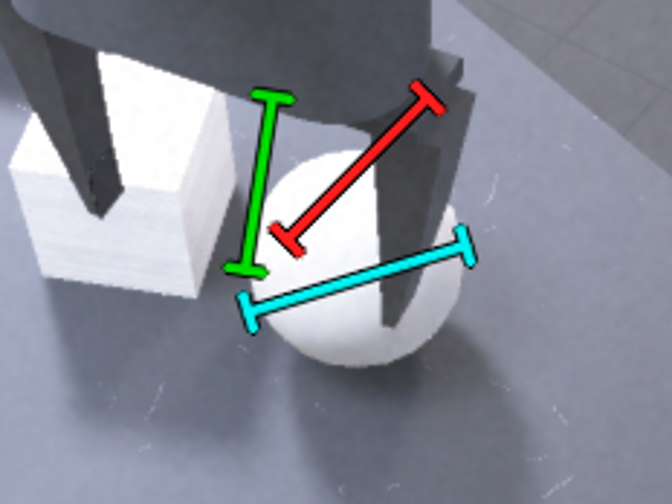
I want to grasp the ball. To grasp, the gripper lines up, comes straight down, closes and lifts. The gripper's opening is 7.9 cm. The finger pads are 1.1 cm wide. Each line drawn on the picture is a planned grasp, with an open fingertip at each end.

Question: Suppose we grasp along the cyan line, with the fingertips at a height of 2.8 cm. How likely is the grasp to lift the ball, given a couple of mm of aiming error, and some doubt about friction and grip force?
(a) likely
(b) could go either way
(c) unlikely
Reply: a
